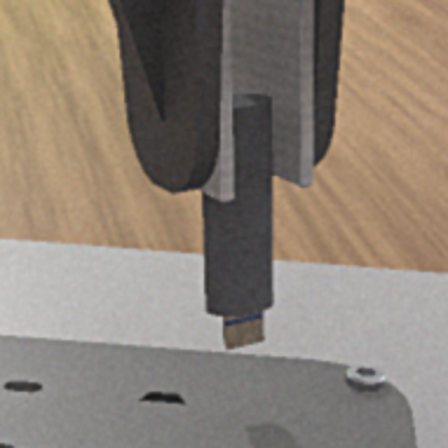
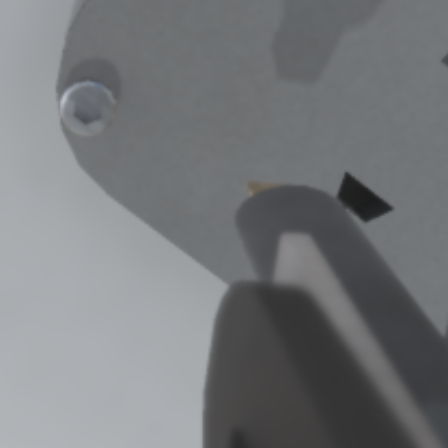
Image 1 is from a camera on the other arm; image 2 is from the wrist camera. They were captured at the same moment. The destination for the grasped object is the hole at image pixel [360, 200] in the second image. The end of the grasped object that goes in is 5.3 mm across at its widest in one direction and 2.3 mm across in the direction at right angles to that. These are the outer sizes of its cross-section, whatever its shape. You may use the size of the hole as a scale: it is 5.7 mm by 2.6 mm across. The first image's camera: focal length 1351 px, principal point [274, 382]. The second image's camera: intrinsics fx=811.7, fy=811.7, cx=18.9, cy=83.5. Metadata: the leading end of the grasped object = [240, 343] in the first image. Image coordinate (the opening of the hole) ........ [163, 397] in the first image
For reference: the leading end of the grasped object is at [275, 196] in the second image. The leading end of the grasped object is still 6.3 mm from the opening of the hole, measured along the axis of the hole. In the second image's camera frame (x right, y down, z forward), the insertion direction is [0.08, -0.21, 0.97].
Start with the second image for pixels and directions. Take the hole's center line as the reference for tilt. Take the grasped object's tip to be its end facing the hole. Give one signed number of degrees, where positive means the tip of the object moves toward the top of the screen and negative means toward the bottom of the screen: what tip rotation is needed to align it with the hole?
-5.0
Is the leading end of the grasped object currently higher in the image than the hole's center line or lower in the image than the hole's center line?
higher
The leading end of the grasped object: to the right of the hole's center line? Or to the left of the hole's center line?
left
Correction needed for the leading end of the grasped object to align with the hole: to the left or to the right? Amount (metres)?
right, 0.009 m
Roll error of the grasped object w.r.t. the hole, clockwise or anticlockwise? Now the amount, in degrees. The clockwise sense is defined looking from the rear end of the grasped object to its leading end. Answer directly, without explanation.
anticlockwise, 33.2 degrees
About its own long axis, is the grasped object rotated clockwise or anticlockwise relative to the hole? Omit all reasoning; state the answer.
anticlockwise
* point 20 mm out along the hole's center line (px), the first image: [169, 240]
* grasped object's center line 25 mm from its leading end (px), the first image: [236, 135]
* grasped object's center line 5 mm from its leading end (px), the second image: [292, 224]
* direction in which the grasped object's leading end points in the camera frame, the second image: [0.05, -0.30, 0.95]
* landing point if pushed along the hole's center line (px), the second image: [259, 171]
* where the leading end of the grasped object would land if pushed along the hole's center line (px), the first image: [237, 390]
